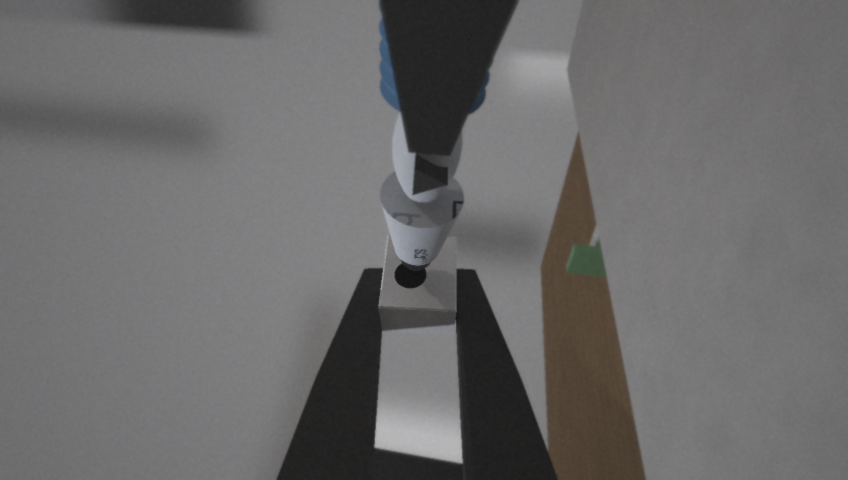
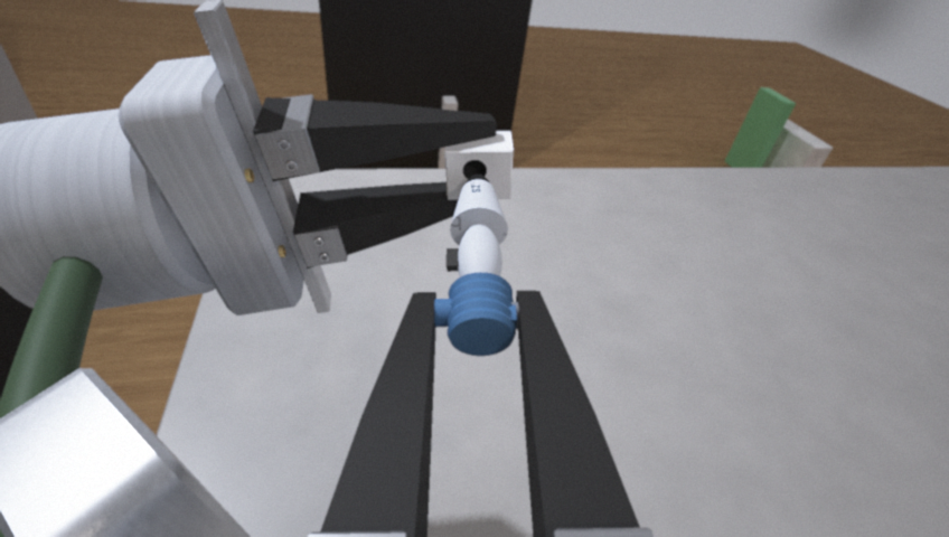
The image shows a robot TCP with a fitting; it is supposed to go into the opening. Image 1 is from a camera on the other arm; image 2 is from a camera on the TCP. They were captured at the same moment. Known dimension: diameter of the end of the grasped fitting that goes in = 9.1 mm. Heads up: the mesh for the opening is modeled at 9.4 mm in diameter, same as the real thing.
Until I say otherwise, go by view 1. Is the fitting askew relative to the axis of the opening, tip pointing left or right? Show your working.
Tip at [415, 261]
30 mm back along its center line: [422, 188]
If it were straight, that would be at [414, 188]
The difference has a component of 8.7 px right
At about 4.39 px/mm, that's 8.7 / 4.39 = 2.0 mm
Its back end leans asin(2.0 / 30) = 4° that way, so its tip points left
Final answer: Left
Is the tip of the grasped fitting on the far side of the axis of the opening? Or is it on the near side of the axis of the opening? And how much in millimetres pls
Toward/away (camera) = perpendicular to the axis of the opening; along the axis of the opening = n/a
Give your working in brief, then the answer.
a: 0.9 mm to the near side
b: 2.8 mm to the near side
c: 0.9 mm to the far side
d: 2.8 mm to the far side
View 1: tip at [415, 261], opening at [410, 274]
View 2: tip at [477, 181], opening at [474, 170]
Let g be the gap along the axis, d the offset away from view 1's camera, and s the offset to the right in view 1
s ≈ 1.6 mm
In view 1 it looks 3.7 mm out along the axis: 0.52 g + 0.85 d - 0.01 s = 3.7
In view 2 it looks 1.1 mm across the axis (right is positive): 1.0 d + 0.1 s = 1.1
Solving: g = 5.6 mm, d = 0.9 mm
Final answer: c
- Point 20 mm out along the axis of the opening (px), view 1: [408, 233]
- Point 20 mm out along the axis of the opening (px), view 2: [474, 199]
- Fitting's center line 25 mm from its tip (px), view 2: [478, 224]
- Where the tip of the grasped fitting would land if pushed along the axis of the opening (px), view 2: [477, 174]
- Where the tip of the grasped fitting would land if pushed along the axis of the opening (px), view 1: [415, 271]
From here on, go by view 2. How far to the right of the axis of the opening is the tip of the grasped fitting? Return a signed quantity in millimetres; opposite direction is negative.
1.1
